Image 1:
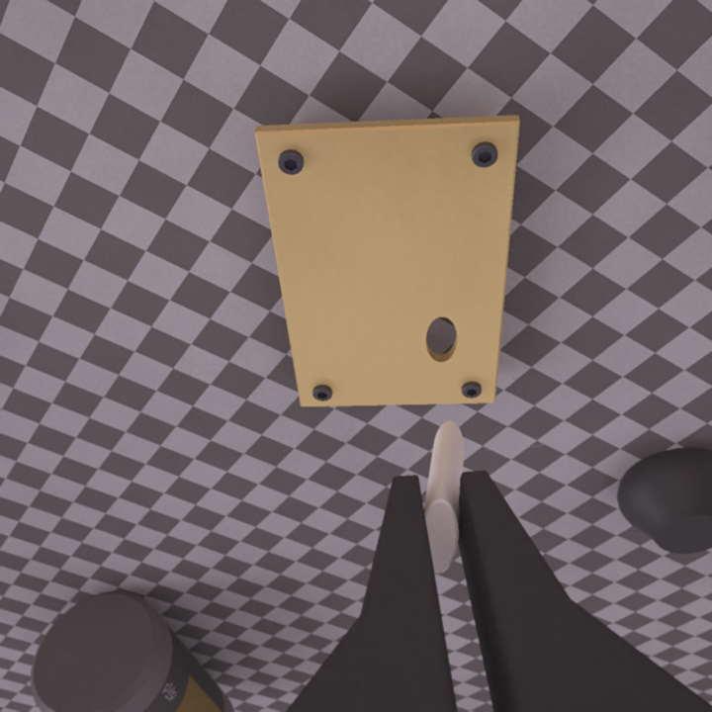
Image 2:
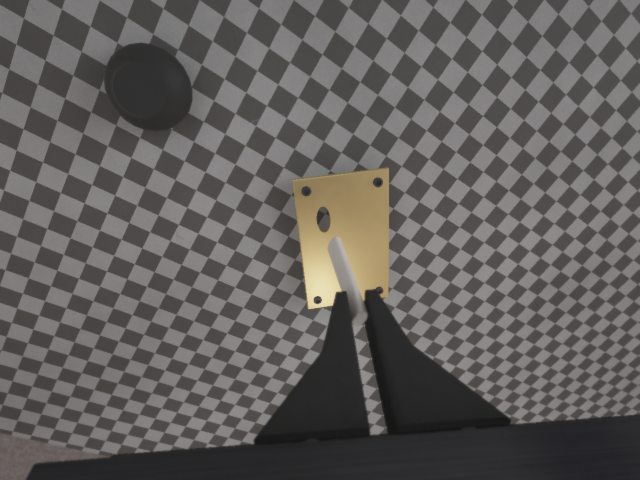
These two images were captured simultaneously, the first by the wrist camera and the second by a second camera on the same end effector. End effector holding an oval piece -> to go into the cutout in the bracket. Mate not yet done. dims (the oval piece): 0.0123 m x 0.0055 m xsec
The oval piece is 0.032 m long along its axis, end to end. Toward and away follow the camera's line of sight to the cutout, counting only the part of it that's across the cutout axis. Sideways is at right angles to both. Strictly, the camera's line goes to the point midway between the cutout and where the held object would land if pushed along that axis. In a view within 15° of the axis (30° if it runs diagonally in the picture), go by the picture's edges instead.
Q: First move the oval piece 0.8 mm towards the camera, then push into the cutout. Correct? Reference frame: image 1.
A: No. Swing the oval piece's rear end 4° right and 29° away from the camera, pivoting on its leading end. Then make that move, and slide it straight in.
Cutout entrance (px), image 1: [441, 340]
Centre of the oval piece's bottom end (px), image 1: [448, 451]
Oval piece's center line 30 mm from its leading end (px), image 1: [439, 531]
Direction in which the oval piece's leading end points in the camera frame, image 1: [0.15, -0.29, 0.95]
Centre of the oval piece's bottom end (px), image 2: [334, 245]
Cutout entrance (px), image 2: [323, 219]
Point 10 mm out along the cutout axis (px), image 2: [327, 228]
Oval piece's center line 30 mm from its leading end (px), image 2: [358, 314]
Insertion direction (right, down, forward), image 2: [-0.14, -0.43, 0.89]
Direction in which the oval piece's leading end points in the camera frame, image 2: [-0.26, -0.79, 0.55]
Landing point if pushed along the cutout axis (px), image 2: [323, 218]
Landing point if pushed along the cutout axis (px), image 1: [441, 342]
